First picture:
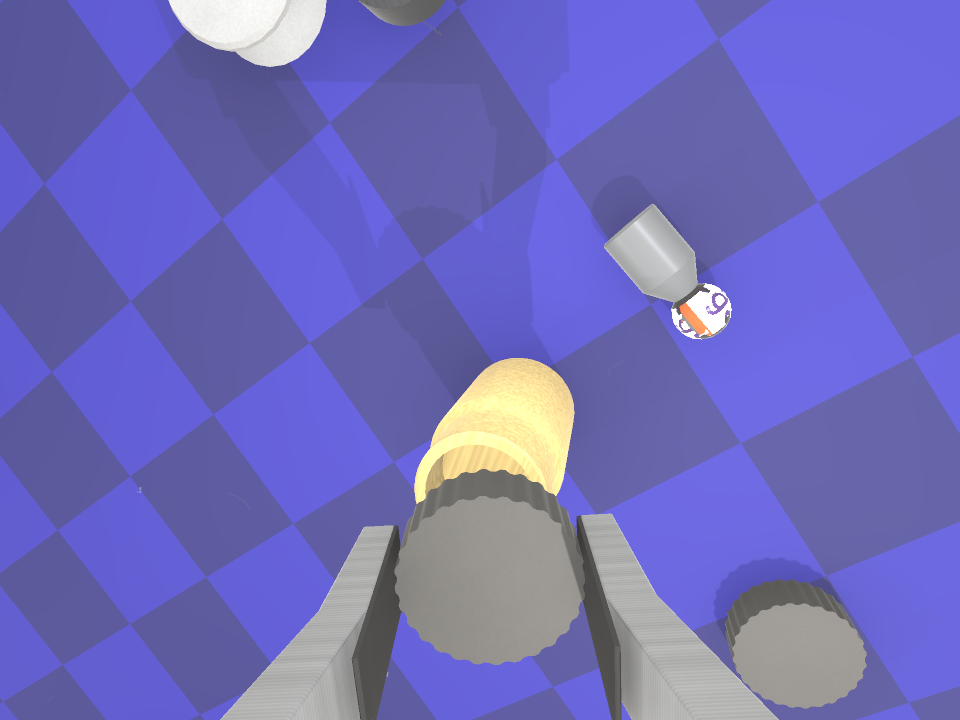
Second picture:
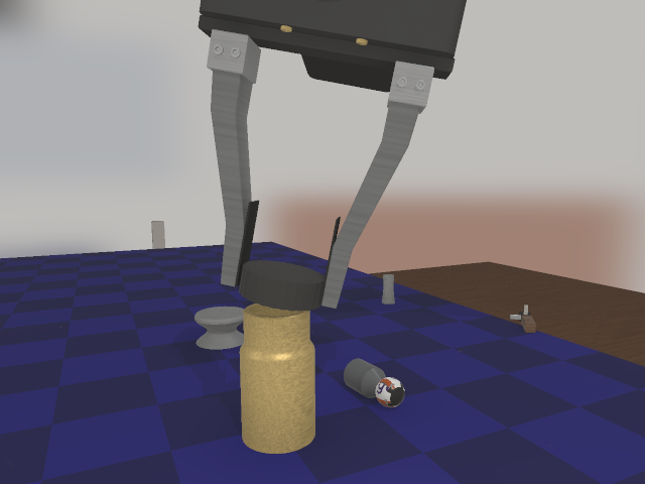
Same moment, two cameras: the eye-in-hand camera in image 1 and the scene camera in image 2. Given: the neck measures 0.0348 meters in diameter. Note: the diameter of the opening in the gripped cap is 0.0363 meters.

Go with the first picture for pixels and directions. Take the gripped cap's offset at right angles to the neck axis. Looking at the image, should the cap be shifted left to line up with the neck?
Yes
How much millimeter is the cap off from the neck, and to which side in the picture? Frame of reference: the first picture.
7.3 mm to the right
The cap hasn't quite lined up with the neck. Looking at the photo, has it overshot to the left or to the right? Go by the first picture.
It has overshot to the right.
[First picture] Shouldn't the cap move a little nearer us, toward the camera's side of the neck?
Yes
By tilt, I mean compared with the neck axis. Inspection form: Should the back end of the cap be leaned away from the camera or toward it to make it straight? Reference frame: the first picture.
The back end should be leaned 4° away from the camera.
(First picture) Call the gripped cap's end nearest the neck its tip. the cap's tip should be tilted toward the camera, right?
yes
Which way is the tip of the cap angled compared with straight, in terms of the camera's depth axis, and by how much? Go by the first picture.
Away from the camera, 4°
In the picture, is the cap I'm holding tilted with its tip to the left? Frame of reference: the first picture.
Yes
